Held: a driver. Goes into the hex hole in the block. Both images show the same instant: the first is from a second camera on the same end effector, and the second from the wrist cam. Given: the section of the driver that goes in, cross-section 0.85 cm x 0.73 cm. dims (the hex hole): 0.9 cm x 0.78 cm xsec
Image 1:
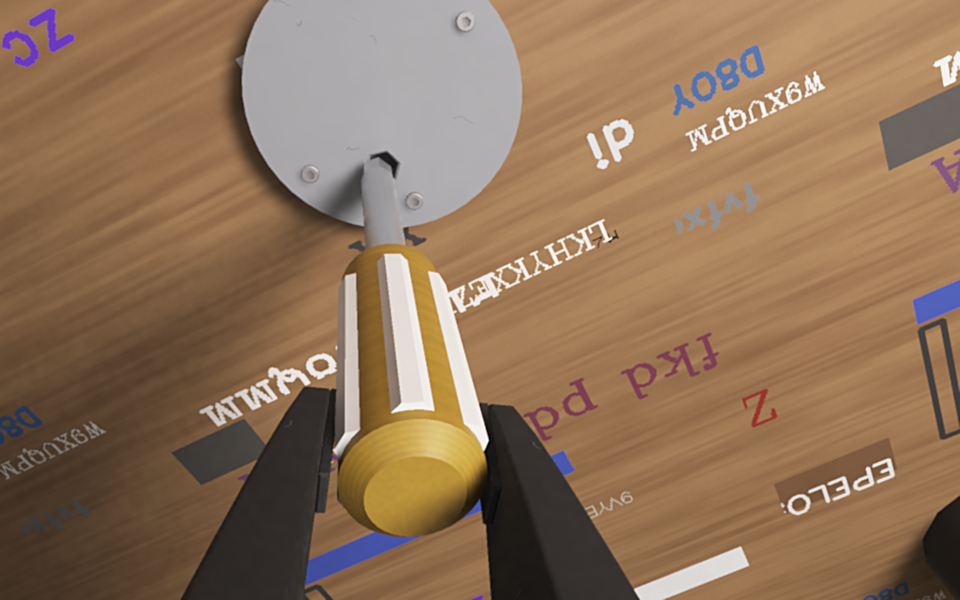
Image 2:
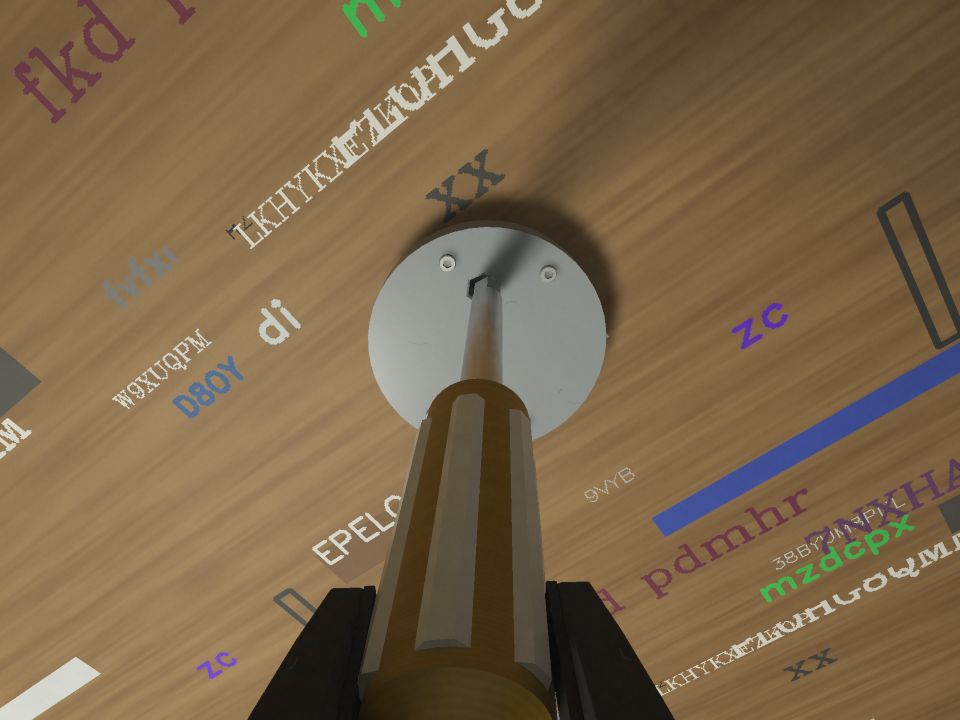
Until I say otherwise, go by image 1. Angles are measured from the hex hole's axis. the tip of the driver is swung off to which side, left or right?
left

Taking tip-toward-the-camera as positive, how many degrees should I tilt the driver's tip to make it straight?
2.2 degrees

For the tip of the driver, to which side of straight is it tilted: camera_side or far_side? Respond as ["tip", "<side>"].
["tip", "far_side"]

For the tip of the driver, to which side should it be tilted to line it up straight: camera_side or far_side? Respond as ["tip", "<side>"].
["tip", "camera_side"]

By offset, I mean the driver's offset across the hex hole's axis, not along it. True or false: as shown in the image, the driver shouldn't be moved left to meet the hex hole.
True

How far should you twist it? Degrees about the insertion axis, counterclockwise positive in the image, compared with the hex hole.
-7.0

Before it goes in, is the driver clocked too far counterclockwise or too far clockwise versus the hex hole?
counterclockwise
